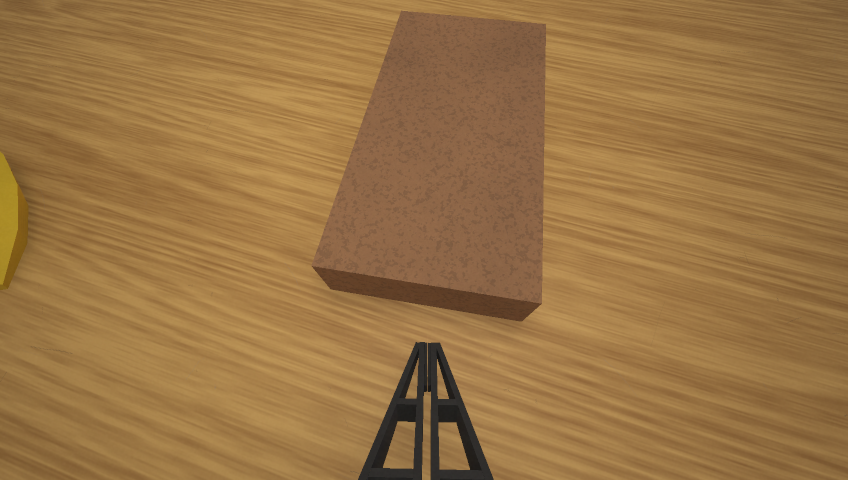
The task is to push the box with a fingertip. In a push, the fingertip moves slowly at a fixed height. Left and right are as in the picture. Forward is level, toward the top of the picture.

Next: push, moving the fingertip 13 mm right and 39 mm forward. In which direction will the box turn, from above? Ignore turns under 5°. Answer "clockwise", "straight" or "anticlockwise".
straight
